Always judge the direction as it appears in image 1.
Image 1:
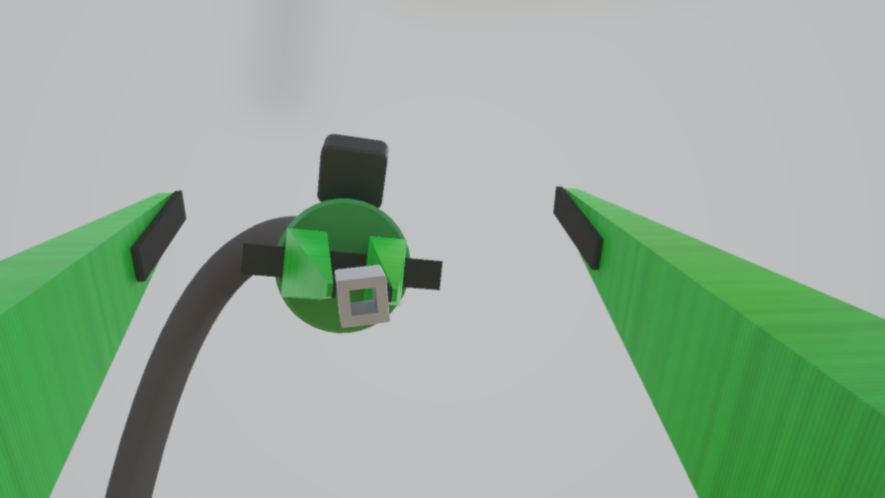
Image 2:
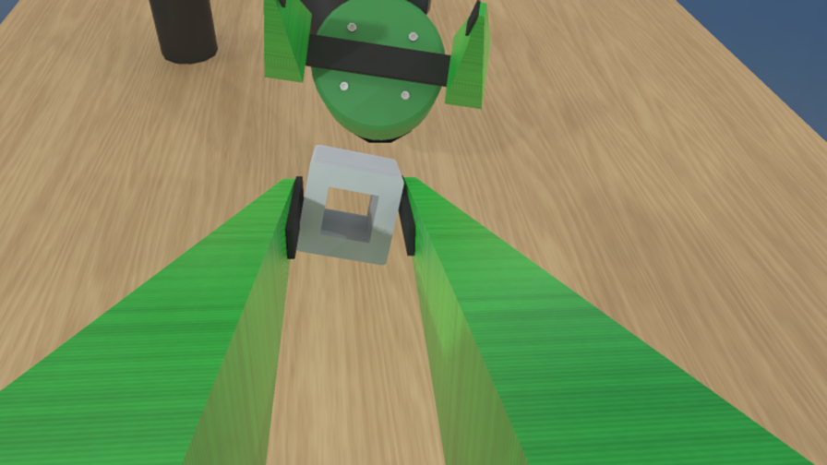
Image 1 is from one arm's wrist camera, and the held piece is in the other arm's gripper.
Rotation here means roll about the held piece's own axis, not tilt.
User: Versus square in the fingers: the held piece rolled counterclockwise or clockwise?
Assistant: Counterclockwise
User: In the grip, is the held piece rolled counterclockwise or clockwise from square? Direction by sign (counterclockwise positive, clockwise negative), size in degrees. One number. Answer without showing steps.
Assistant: +12
